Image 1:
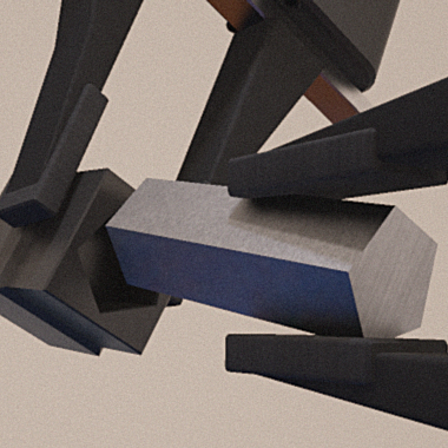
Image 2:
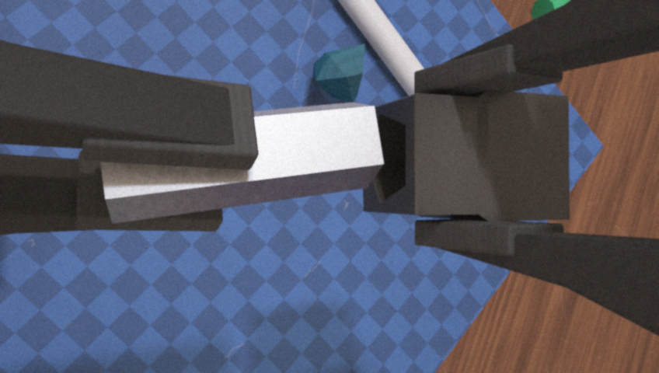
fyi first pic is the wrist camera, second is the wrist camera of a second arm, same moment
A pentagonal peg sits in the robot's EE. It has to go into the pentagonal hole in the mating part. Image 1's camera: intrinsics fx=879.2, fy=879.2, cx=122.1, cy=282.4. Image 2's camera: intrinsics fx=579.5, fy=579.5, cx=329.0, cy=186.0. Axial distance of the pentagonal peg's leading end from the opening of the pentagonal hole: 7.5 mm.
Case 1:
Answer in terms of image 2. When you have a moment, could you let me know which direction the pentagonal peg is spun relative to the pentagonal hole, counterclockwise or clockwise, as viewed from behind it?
Counterclockwise
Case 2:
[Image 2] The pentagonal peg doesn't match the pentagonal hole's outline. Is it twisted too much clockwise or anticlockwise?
anticlockwise
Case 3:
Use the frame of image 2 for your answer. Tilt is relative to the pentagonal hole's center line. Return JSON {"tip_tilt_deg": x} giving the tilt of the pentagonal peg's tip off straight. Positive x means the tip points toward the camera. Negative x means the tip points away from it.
{"tip_tilt_deg": 3}
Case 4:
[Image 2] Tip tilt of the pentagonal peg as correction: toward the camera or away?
As correction, the tip should be tilted 3° away from the camera.
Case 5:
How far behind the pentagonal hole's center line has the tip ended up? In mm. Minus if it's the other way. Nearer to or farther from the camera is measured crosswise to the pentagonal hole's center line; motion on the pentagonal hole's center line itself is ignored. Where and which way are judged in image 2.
-4.5
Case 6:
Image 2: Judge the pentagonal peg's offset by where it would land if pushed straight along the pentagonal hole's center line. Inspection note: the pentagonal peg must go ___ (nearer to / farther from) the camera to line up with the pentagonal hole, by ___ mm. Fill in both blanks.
Farther from, 4.5 mm
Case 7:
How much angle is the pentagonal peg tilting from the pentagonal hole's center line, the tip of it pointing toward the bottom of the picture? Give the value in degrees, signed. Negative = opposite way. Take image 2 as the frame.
-8
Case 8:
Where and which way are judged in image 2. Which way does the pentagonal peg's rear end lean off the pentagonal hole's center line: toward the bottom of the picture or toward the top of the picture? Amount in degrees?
down, 8°
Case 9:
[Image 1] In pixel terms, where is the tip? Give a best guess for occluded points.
[149, 233]
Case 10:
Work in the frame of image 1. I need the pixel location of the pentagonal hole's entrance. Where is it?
[126, 263]
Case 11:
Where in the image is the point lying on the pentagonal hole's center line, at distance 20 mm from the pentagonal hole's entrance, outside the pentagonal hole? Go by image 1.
[192, 266]
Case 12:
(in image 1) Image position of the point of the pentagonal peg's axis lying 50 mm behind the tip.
[386, 278]
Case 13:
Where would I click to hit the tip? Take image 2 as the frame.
[364, 142]
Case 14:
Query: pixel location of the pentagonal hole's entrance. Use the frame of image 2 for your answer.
[386, 157]
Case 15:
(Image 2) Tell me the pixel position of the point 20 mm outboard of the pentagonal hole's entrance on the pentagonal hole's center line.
[300, 155]
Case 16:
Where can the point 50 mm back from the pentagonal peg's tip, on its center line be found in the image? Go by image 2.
[112, 170]
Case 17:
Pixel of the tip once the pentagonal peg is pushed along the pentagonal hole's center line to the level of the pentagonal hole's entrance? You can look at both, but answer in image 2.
[396, 143]
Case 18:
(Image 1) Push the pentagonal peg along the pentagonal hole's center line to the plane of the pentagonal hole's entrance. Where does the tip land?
[126, 233]
